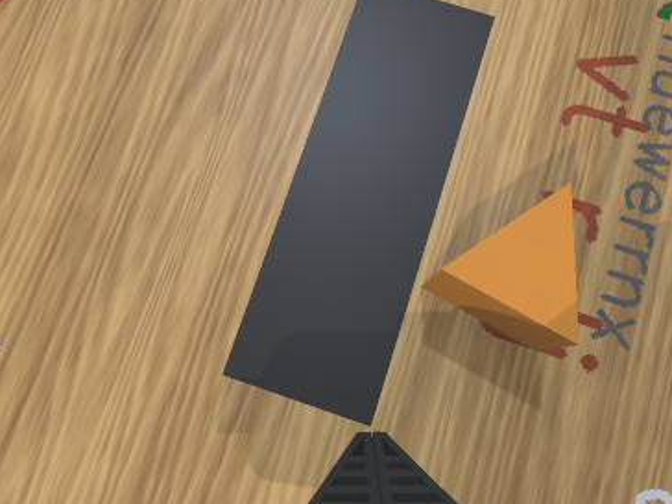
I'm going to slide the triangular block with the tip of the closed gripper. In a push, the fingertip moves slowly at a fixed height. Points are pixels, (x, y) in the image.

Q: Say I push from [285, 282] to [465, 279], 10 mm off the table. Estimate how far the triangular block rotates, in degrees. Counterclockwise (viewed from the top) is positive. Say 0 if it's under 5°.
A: 0
